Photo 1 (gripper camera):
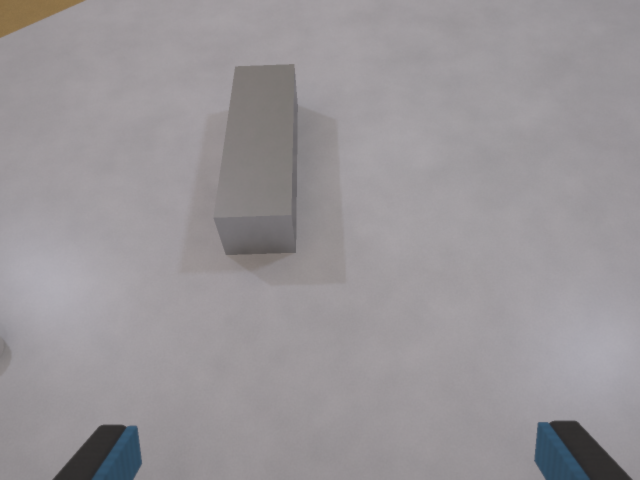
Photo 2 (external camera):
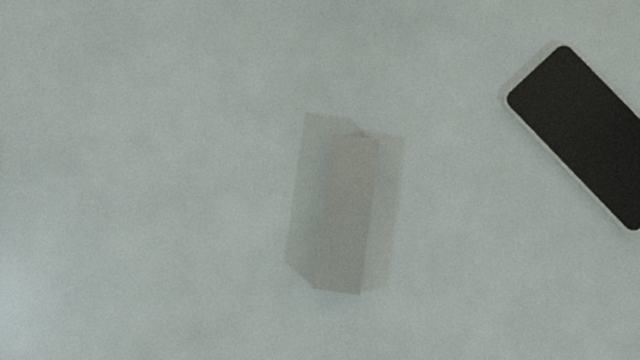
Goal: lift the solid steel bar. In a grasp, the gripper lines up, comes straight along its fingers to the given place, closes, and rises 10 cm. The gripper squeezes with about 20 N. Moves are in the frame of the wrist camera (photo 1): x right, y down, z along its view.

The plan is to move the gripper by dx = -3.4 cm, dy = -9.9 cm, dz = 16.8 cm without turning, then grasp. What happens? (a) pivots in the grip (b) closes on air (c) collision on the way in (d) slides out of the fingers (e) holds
e
